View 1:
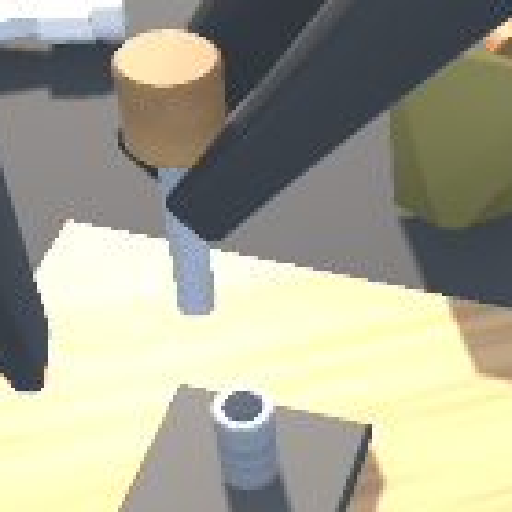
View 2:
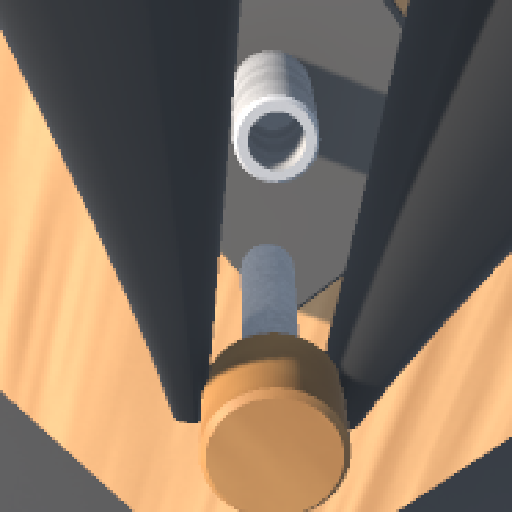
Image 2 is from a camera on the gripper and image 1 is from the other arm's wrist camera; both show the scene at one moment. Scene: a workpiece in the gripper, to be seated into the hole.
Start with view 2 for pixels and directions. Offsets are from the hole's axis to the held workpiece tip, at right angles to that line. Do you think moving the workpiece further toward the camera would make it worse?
No
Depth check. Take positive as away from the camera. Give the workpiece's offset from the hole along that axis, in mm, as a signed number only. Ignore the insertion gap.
+4
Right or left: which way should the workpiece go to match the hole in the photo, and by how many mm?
Right, 2 mm
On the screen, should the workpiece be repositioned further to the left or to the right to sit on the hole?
It should be repositioned further to the right.
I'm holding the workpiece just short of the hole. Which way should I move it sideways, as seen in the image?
Right.
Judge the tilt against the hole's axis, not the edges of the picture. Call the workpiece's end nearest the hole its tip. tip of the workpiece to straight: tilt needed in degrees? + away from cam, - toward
-2°
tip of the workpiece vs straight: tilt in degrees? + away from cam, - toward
+2°
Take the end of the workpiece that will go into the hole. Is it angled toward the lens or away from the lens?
Away from the lens
